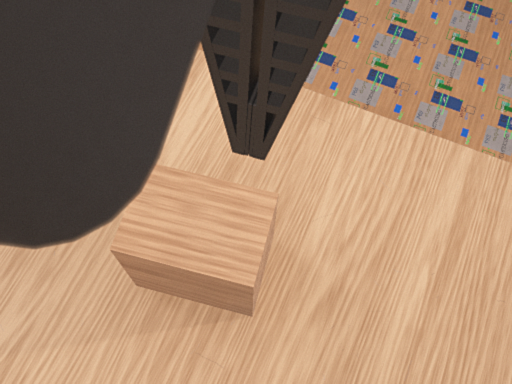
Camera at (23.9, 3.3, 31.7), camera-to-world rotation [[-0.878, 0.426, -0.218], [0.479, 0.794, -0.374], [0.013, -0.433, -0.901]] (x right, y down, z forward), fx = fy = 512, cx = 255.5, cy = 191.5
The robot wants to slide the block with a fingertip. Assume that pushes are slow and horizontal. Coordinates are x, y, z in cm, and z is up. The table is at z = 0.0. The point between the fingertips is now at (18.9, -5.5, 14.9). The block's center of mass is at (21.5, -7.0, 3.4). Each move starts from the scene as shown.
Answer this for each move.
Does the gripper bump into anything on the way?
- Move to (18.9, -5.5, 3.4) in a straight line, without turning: Yes.
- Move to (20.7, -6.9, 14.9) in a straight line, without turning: No.
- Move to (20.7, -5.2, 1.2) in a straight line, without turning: Yes.
